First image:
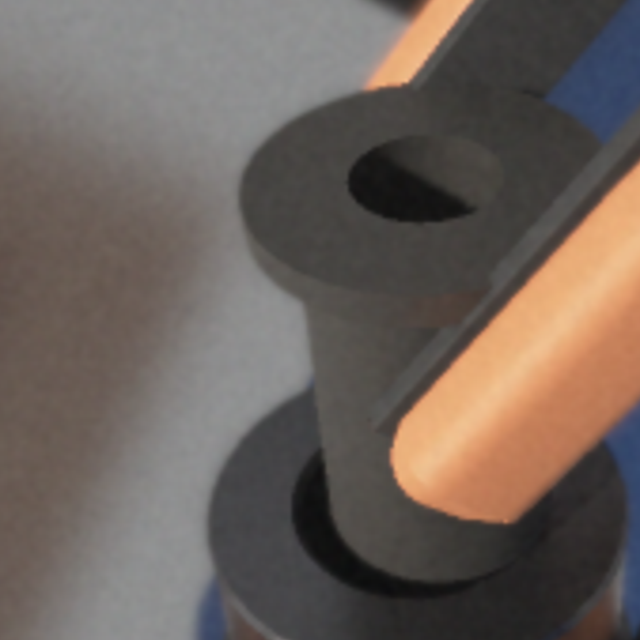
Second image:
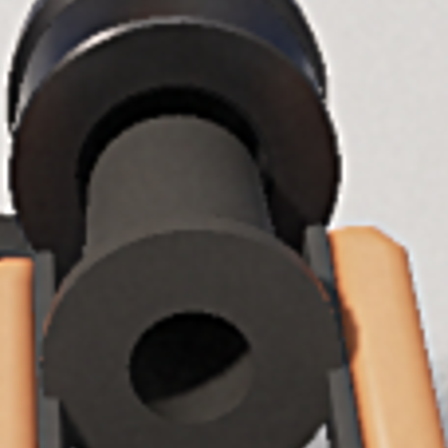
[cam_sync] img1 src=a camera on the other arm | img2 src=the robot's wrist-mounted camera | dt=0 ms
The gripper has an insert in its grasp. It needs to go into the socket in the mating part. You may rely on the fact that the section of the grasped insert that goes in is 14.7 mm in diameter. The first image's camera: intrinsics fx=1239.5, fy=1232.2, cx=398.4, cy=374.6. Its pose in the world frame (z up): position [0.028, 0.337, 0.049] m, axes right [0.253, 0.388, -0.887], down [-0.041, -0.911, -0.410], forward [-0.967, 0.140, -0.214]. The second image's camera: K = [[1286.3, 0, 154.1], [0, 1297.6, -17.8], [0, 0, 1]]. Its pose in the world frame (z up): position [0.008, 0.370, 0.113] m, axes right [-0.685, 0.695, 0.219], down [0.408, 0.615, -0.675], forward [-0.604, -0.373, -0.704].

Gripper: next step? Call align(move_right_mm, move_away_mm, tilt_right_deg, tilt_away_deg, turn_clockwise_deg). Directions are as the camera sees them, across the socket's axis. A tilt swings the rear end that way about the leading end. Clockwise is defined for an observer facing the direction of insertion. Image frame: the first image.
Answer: align(-1.6, -0.1, 0, 0, 0)
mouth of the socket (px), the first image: [416, 497]
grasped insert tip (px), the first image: [440, 493]
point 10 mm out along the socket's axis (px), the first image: [409, 389]
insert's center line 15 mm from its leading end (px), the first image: [432, 322]
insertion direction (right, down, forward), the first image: [0.05, 0.73, 0.68]
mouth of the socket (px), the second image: [175, 178]
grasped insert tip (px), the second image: [175, 197]
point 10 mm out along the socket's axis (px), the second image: [180, 235]
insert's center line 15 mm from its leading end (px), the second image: [184, 288]
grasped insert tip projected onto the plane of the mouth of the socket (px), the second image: [175, 196]
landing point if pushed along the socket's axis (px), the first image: [440, 495]
